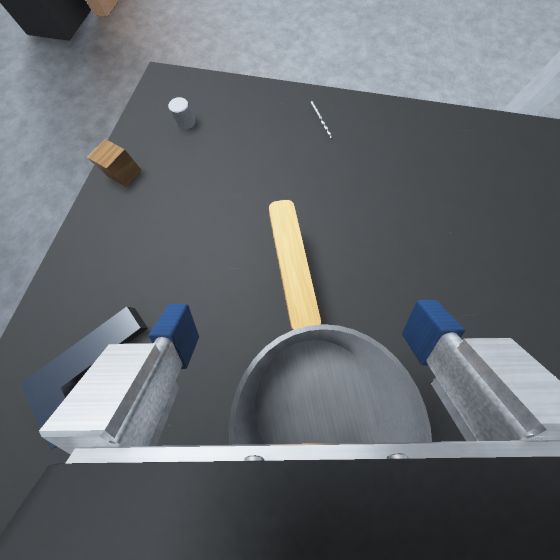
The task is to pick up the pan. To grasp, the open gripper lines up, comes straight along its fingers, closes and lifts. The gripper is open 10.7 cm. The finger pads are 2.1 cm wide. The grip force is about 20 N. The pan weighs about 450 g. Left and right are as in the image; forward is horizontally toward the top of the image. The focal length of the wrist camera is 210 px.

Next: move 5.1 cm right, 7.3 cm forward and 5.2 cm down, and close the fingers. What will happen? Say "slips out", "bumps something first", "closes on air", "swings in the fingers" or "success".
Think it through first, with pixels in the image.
Open fingertips: (289, 236) and (418, 234)
Their height above the table: 4.7 cm
Way in: a finger hits the pan at (288, 257).
Answer: bumps something first

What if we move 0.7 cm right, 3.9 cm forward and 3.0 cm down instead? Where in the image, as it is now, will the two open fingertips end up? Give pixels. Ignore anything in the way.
(228, 267) and (383, 264)

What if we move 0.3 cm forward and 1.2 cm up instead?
(184, 312) and (422, 308)
